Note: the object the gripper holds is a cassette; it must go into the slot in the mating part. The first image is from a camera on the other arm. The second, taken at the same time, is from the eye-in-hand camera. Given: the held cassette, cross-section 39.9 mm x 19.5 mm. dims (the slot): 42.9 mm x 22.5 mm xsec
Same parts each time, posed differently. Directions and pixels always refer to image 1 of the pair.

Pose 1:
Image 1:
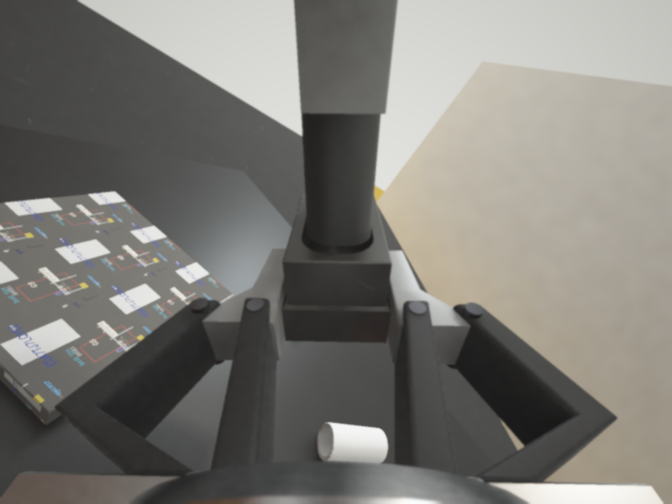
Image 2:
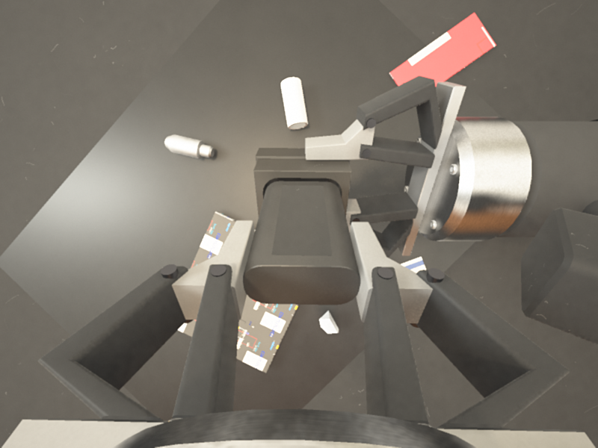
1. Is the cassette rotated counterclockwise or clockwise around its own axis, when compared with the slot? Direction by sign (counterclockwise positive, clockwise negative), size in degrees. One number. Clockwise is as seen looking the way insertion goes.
0
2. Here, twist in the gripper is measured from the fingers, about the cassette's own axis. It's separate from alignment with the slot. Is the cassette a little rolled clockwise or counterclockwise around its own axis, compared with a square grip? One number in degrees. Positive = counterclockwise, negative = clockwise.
0
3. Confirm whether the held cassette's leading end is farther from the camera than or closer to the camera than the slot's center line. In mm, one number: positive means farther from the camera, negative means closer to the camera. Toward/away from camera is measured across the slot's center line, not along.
-0.2
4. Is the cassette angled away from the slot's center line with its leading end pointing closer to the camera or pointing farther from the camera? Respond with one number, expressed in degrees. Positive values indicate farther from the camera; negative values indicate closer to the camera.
0
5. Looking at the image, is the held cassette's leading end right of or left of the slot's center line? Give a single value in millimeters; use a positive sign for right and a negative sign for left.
0.4
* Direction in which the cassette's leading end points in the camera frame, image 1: [-0.01, 0.83, 0.55]

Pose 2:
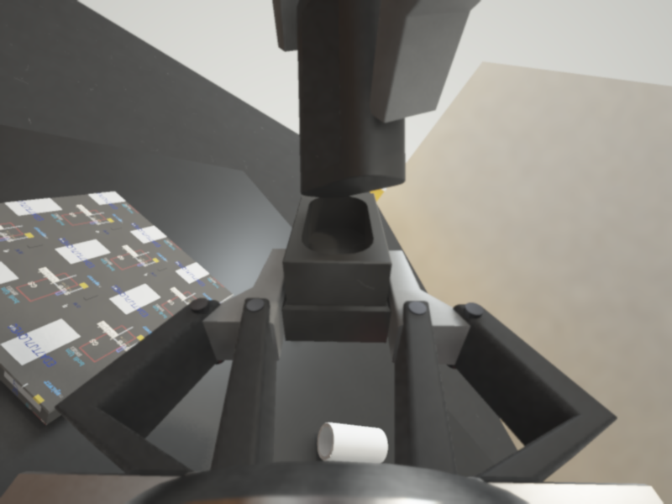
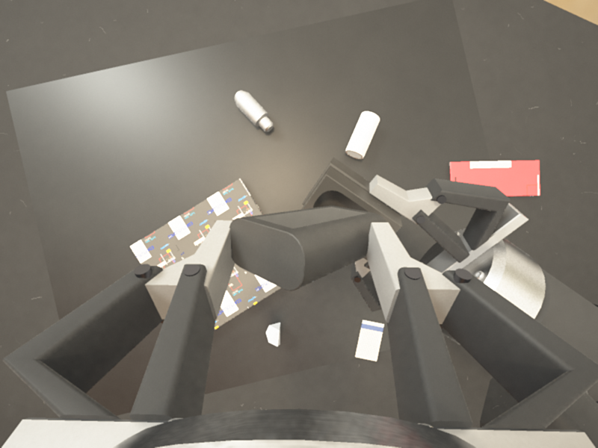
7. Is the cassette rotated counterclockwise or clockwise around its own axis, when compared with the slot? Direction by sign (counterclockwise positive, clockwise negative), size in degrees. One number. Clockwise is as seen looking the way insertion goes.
35
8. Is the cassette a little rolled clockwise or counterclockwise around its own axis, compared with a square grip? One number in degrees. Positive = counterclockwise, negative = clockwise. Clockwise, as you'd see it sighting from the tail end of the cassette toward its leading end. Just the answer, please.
-4
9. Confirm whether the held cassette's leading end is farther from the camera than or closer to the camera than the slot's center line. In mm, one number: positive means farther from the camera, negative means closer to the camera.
-1.2
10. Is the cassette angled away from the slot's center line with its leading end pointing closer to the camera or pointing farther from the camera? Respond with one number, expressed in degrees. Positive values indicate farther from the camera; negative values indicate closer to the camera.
-31
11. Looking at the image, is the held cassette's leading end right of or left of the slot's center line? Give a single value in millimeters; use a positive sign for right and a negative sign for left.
3.0
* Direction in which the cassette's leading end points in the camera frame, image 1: [0.02, 1.00, 0.04]

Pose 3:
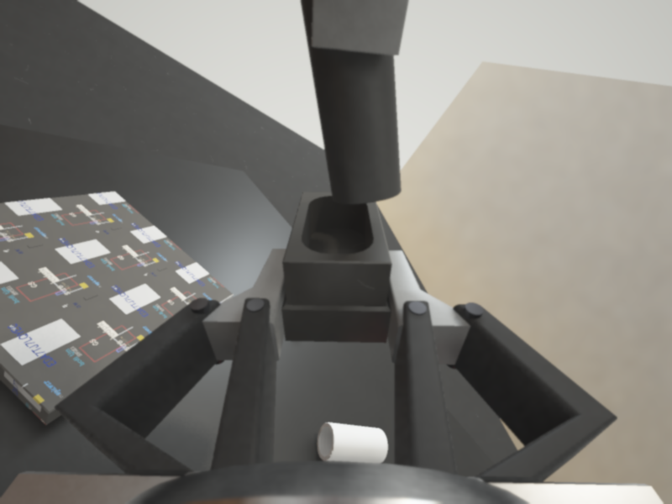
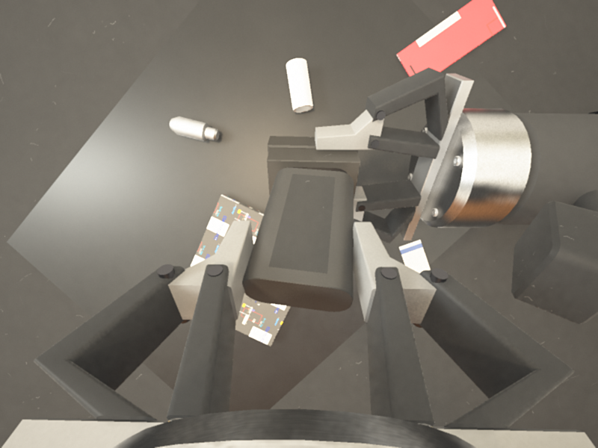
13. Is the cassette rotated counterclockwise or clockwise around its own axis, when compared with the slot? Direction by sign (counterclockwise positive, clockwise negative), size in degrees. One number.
1
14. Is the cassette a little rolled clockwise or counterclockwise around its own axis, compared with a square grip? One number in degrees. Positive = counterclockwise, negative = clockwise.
1
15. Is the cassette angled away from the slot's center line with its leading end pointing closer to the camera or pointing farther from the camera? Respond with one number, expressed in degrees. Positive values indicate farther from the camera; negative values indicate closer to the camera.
-7
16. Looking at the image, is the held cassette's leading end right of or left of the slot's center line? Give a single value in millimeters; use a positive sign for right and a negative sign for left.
8.0
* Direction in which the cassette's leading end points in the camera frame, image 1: [0.15, 0.89, 0.43]

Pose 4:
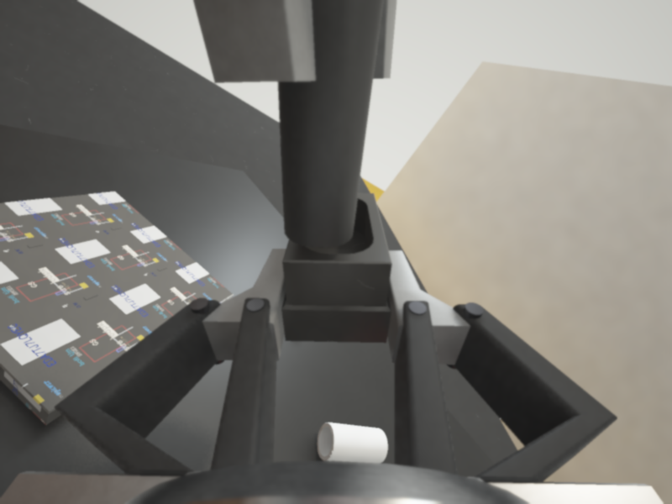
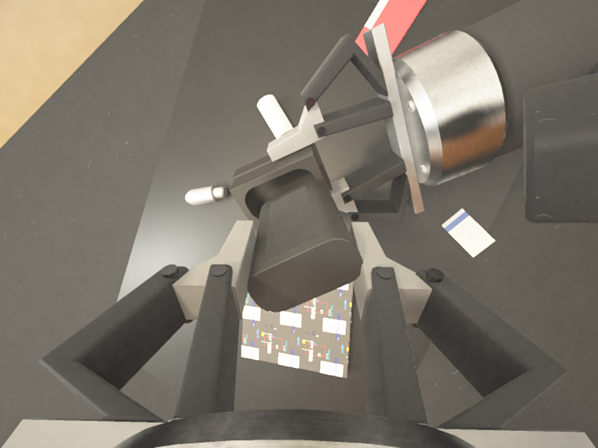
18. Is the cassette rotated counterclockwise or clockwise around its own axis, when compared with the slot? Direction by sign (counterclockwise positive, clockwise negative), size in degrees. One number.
3
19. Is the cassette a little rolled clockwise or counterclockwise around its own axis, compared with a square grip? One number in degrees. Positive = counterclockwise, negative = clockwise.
27
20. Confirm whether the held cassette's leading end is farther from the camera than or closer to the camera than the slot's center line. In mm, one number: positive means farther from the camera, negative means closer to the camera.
-5.8
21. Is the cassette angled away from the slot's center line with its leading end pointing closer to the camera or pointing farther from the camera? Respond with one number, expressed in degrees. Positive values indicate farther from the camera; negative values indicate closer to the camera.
5
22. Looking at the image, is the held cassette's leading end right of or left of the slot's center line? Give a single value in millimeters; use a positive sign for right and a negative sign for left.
-6.1
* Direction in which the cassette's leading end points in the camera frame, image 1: [-0.07, 0.78, 0.62]

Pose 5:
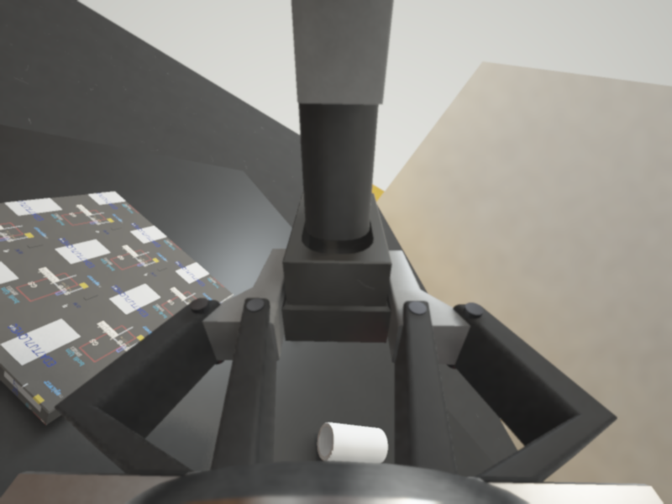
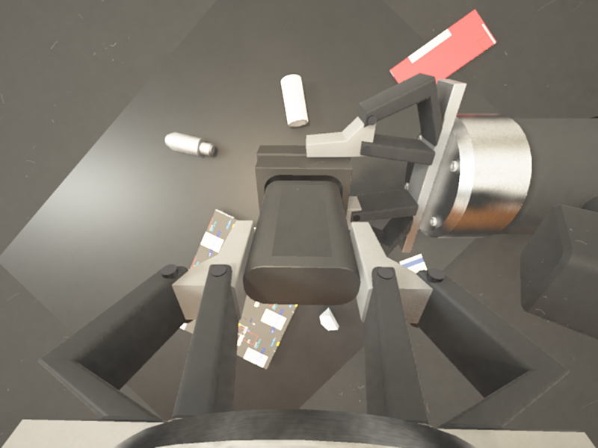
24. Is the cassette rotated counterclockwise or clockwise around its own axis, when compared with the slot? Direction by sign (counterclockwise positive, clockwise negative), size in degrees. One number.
0
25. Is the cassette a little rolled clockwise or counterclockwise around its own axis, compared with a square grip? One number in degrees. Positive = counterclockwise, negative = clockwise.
0
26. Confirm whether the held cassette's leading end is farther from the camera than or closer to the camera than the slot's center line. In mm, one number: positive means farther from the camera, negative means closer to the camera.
0.4
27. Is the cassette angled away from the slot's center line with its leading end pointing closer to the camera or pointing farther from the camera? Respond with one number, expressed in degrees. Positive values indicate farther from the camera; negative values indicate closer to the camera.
0
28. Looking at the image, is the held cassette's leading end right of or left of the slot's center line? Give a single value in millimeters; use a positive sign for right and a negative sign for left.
-0.1
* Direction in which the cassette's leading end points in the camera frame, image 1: [0.00, 0.84, 0.55]

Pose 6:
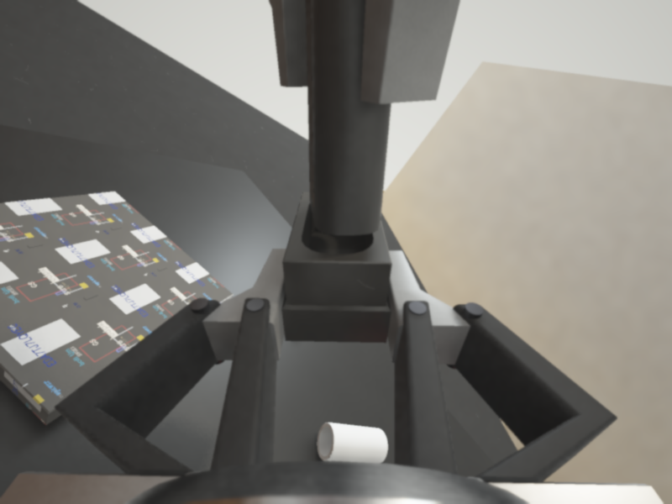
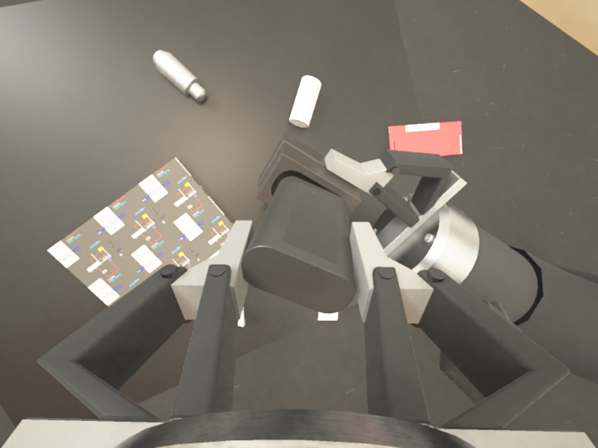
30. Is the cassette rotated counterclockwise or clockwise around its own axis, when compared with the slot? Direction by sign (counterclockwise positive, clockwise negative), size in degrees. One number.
9
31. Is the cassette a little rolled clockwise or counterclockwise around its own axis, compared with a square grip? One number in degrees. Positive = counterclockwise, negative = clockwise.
-23
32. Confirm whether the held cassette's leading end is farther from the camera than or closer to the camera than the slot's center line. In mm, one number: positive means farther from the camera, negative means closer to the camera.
-1.1
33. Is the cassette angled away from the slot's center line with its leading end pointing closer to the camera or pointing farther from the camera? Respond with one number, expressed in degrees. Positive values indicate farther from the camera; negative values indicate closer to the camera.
-7
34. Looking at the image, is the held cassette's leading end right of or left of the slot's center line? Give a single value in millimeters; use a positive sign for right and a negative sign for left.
1.1
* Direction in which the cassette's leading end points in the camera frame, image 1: [-0.02, 0.90, 0.44]
